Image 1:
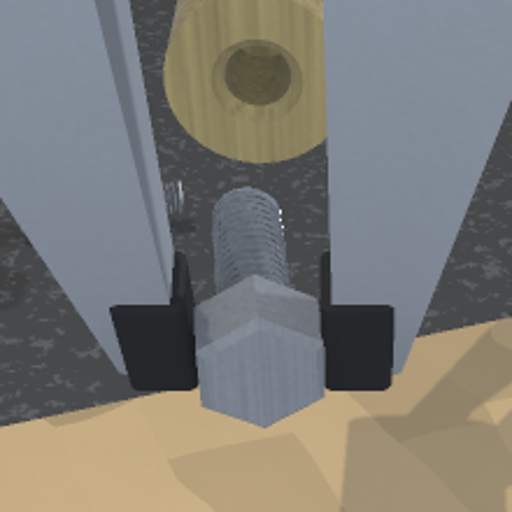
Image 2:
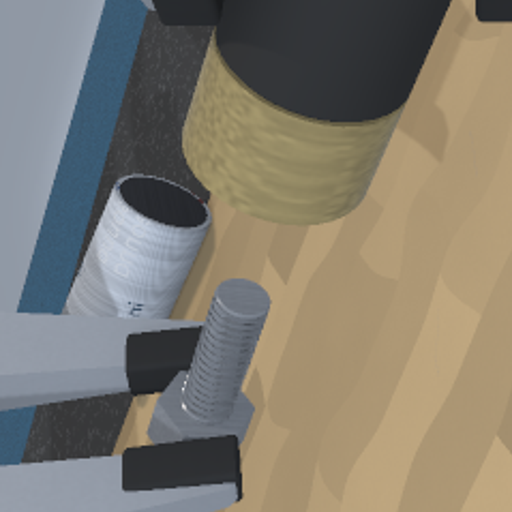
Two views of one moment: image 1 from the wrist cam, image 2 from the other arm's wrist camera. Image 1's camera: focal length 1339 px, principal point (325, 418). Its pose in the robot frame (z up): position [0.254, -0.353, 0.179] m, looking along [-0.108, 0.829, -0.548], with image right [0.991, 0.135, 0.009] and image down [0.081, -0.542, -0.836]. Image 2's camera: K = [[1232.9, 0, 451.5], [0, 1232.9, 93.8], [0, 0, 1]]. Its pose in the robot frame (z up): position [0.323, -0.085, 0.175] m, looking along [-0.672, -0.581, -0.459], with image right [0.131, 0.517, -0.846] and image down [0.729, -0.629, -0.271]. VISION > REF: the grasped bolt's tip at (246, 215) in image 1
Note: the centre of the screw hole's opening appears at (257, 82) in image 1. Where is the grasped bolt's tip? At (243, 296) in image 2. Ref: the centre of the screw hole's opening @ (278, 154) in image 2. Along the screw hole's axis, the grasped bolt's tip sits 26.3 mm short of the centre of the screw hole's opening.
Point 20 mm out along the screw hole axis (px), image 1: (248, 166)
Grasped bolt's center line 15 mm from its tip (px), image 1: (253, 294)
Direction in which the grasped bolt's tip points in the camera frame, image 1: [-0.10, -0.67, 0.73]
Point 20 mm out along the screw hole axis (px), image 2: (237, 263)
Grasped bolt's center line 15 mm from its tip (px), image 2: (217, 374)
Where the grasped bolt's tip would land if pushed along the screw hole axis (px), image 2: (297, 157)
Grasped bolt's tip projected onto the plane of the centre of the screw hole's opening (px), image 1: (258, 99)
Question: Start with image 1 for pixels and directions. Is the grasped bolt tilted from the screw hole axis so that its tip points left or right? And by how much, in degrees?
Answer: 6° left
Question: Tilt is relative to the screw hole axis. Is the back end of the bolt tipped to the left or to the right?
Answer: right
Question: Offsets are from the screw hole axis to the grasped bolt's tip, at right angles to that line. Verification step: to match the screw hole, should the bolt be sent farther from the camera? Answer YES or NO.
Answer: NO
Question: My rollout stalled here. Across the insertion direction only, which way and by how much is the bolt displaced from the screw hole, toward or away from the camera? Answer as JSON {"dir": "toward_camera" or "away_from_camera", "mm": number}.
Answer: {"dir": "away_from_camera", "mm": 2.5}
